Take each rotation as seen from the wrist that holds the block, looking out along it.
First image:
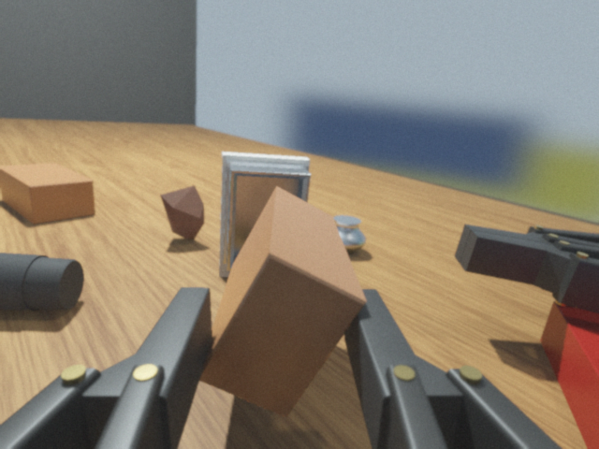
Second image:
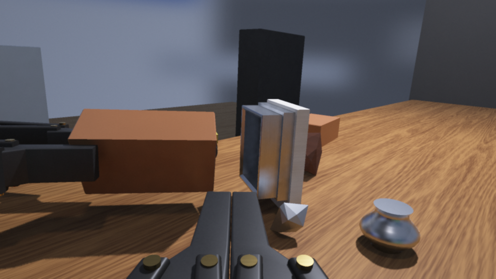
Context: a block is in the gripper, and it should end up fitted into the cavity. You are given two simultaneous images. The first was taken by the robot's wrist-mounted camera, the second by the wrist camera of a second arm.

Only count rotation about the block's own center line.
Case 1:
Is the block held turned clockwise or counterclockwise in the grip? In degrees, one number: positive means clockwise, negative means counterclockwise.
28
